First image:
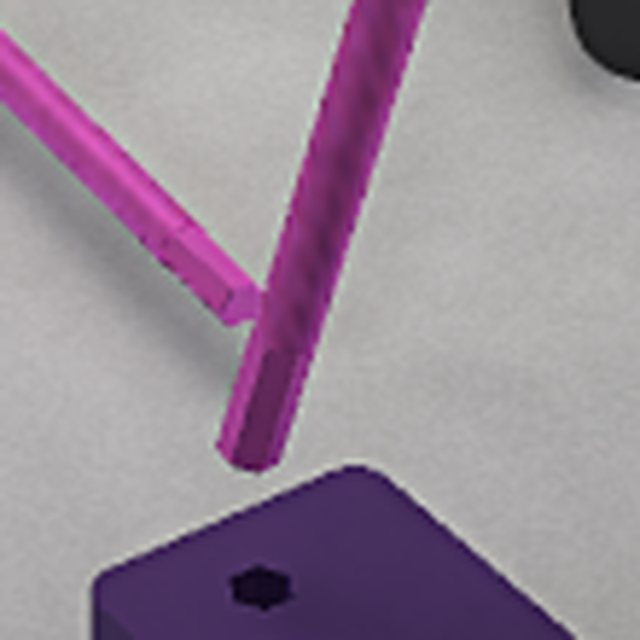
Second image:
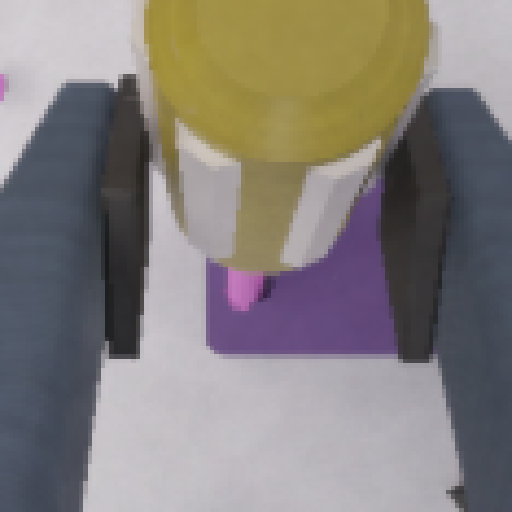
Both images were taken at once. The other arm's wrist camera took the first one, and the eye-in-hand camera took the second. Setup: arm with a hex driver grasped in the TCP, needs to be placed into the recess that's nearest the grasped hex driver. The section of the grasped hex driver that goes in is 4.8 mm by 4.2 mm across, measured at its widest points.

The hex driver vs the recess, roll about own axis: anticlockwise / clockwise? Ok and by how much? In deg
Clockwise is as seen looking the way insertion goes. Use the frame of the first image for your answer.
Unclear from this view: probably between 7.0 degrees clockwise and 25.0 degrees anticlockwise. I'd look again from closer, or from another side.
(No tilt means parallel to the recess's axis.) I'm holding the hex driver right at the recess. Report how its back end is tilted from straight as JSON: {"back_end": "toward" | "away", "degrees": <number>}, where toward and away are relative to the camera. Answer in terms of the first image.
{"back_end": "away", "degrees": 10.2}
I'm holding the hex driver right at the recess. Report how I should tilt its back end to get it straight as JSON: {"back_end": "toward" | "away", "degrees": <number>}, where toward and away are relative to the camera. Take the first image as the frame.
{"back_end": "toward", "degrees": 10.2}
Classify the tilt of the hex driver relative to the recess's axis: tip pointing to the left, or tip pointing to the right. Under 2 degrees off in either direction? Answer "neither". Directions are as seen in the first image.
Left
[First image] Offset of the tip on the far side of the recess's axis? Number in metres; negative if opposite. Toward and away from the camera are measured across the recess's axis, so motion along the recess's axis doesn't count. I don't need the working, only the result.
0.002
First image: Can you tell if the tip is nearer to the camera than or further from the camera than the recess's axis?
Further
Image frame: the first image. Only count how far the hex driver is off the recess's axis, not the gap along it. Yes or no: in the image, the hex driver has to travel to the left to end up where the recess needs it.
No
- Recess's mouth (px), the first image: (261, 587)
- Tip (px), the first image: (246, 458)
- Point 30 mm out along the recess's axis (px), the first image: (282, 251)
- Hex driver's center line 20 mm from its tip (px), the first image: (323, 212)
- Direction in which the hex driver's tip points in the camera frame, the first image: [-0.24, 0.79, 0.56]
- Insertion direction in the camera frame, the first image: [-0.02, 0.71, 0.70]
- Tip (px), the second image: (242, 295)
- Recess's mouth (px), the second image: (258, 286)
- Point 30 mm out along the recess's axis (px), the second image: (264, 317)
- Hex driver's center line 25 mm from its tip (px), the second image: (246, 270)
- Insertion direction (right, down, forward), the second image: [0.01, 0.01, 1.00]
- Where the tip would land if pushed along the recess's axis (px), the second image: (241, 285)
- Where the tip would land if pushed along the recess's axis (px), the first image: (240, 568)
